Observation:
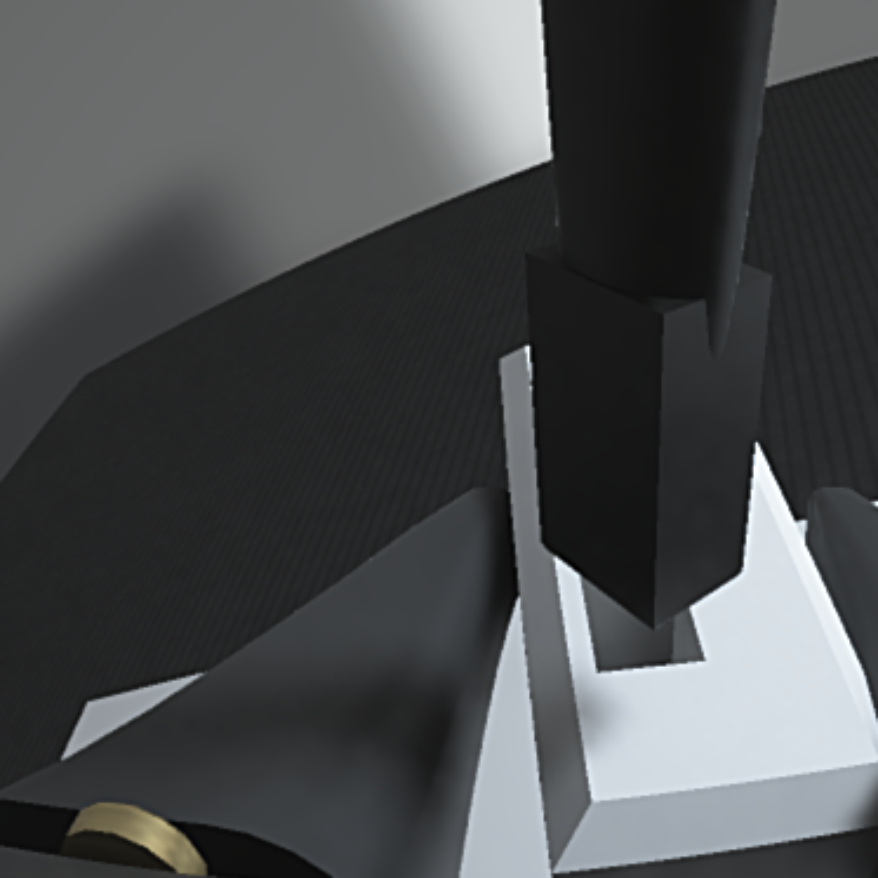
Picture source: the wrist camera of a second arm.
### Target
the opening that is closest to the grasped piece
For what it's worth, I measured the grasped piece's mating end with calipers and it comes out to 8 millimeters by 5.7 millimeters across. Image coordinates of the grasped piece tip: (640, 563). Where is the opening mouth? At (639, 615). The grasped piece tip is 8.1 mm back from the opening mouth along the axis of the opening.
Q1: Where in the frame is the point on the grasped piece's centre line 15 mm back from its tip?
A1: (645, 268)
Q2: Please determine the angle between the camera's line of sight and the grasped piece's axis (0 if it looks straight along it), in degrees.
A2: 50.0
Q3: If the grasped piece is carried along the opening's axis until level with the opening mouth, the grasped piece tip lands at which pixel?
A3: (638, 678)
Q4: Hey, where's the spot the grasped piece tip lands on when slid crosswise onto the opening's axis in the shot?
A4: (641, 501)
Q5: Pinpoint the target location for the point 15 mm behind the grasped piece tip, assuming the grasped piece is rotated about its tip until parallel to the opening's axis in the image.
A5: (645, 268)
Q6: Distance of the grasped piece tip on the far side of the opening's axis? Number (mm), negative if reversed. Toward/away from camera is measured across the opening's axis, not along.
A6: -4.9
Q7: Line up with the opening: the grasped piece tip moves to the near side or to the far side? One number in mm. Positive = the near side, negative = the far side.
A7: -4.9
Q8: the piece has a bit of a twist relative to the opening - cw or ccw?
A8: ccw
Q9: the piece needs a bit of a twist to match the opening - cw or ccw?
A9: cw
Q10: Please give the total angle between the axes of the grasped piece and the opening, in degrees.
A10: 0.0
